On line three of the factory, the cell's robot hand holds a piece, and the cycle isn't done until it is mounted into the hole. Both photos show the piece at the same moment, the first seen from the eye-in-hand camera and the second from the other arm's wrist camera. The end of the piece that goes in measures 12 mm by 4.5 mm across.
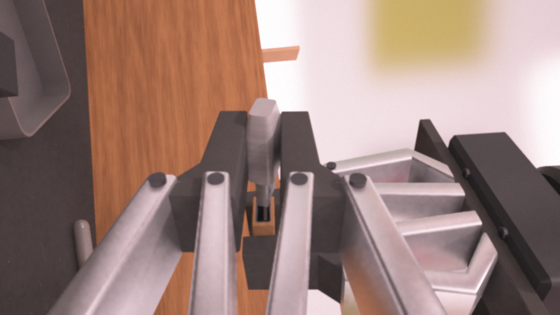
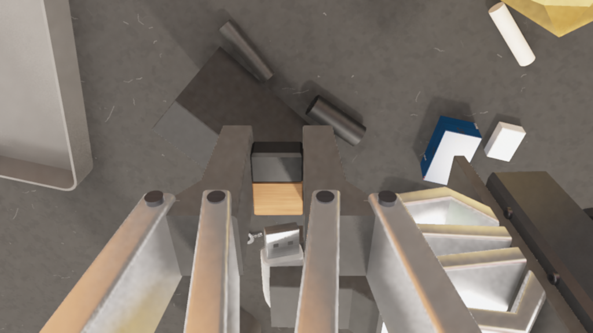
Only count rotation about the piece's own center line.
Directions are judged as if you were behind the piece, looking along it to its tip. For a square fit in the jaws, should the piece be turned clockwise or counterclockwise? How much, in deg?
counterclockwise, 12 degrees
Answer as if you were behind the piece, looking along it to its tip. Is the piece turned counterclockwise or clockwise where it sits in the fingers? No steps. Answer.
clockwise
